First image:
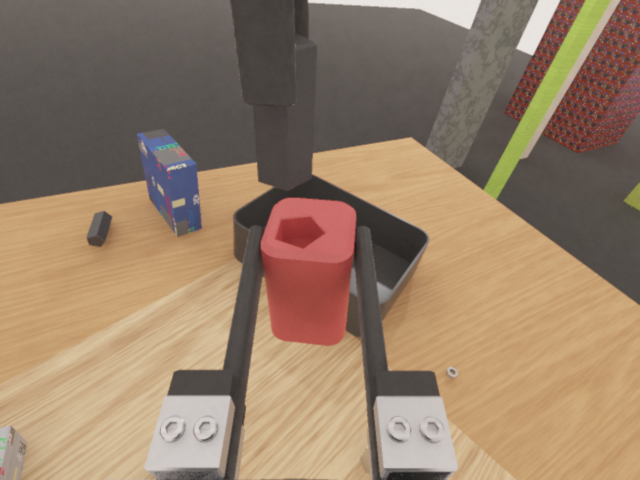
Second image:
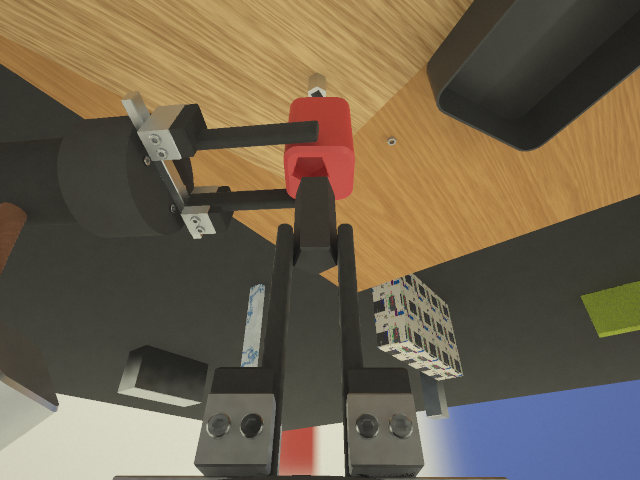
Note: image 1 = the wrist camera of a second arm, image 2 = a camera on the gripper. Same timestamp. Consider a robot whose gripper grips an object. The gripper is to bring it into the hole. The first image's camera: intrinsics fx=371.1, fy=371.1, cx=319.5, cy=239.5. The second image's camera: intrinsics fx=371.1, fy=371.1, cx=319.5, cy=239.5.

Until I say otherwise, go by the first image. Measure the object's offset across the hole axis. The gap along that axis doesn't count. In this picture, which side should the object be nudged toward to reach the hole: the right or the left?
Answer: It should be nudged toward the right.

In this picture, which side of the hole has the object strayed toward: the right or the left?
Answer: It has strayed toward the left.

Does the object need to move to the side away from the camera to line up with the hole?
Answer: No

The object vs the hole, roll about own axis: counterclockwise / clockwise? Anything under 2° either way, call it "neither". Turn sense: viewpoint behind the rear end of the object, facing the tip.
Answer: neither

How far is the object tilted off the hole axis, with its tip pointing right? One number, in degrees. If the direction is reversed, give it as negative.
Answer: -2

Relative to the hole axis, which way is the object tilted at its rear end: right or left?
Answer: Right

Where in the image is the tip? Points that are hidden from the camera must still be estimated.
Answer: (284, 177)

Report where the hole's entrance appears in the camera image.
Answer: (299, 230)

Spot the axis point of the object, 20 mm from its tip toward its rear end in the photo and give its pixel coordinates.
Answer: (283, 123)

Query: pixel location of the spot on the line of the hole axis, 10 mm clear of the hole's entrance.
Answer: (298, 209)

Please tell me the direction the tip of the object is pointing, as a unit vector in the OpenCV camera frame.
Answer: [-0.05, 0.75, 0.65]

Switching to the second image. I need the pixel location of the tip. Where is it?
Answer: (314, 189)

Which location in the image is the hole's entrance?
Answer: (310, 171)

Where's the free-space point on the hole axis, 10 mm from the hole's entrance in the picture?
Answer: (309, 182)

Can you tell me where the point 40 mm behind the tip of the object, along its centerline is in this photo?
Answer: (315, 253)

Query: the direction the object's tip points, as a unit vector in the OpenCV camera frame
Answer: [-0.01, -0.74, 0.67]

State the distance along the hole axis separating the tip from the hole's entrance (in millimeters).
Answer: 21.6 mm

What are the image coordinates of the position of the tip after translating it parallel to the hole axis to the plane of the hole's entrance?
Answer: (315, 162)

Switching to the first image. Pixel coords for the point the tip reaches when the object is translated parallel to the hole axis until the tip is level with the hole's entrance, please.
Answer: (287, 224)
